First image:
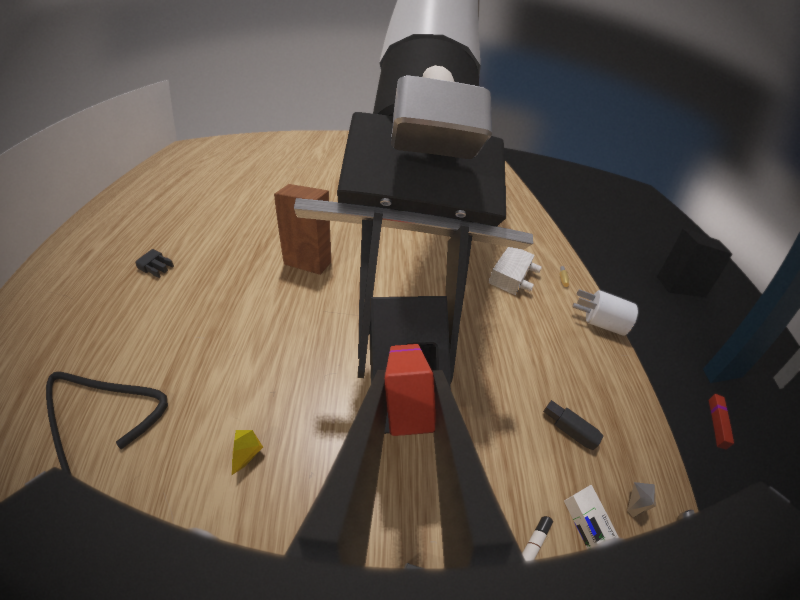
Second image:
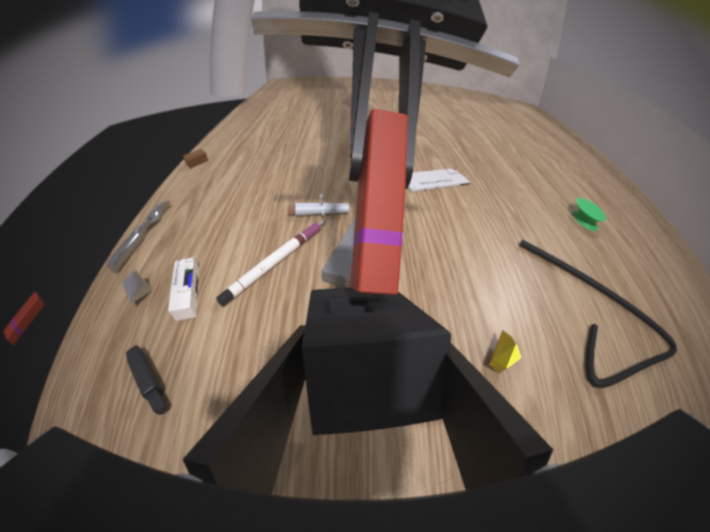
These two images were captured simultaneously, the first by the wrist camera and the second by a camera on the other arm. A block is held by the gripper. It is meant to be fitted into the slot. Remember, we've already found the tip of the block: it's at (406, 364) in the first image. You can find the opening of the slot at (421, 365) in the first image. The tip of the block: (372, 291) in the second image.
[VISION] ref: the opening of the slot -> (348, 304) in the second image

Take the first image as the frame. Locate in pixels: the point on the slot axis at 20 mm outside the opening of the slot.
(433, 369)
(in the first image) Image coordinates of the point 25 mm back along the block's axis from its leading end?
(407, 378)
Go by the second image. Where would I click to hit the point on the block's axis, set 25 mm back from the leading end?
(378, 206)
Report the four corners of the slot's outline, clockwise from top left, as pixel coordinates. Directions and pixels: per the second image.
(326, 299), (365, 297), (375, 311), (327, 314)
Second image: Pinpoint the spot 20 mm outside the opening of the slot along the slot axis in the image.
(345, 236)
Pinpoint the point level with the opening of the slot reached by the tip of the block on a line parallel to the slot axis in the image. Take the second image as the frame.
(372, 304)
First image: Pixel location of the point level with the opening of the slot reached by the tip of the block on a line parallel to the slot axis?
(404, 363)
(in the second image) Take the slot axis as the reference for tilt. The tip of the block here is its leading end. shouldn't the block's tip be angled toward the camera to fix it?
no
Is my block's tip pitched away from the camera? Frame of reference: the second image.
No.
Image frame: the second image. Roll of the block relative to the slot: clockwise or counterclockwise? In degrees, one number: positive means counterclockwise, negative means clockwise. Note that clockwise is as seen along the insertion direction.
3
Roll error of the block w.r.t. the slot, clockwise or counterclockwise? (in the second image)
counterclockwise
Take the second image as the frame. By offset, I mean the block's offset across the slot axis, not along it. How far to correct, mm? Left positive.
7 mm
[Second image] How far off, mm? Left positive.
-7 mm
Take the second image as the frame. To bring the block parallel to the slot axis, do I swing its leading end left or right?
right
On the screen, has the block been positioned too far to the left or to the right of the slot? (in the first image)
It has been positioned too far to the left.
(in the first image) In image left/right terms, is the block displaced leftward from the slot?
Yes
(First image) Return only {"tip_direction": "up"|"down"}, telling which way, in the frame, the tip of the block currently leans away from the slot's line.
{"tip_direction": "up"}
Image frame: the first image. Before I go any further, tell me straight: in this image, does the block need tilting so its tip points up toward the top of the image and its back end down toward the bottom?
No
